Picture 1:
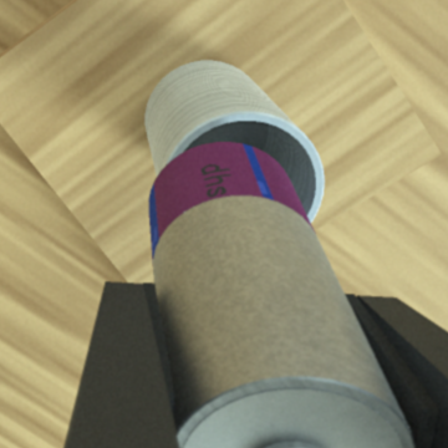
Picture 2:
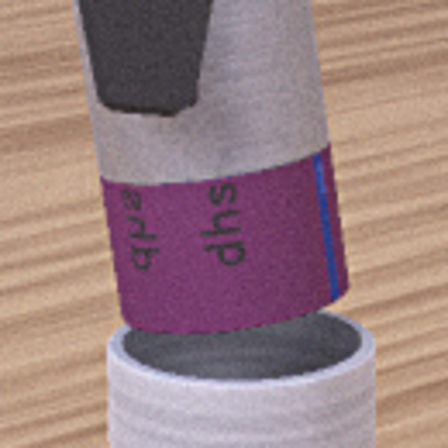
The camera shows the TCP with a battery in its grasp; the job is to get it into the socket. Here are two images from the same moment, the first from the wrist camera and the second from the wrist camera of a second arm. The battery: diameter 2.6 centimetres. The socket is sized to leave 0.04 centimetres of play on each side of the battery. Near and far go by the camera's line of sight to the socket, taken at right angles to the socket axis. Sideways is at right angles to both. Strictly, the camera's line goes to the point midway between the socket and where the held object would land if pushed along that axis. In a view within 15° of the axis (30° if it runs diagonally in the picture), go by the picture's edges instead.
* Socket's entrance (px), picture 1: [242, 189]
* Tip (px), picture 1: [219, 203]
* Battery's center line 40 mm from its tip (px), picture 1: [269, 389]
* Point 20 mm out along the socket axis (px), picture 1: [271, 243]
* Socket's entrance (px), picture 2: [241, 340]
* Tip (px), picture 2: [236, 303]
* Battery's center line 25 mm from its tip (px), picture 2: [204, 86]
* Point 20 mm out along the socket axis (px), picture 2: [240, 166]
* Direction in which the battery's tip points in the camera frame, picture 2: [0.14, 0.96, 0.23]
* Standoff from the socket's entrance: 2.8 mm
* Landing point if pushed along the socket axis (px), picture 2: [236, 326]
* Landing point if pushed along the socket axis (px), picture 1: [217, 197]

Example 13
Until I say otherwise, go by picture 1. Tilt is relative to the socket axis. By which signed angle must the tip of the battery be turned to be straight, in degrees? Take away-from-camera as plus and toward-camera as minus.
+7°

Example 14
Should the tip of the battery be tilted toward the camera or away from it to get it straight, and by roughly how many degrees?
Away from the camera, 7°

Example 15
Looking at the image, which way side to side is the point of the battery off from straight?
Right

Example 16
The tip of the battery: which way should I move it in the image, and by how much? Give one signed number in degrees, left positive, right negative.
5°

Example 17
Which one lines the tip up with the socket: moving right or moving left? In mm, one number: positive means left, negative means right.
-4.9

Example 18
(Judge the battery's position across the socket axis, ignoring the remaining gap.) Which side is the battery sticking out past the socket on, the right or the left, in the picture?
left

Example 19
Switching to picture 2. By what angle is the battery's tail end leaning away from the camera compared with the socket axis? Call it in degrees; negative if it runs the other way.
4

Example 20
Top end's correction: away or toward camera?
toward
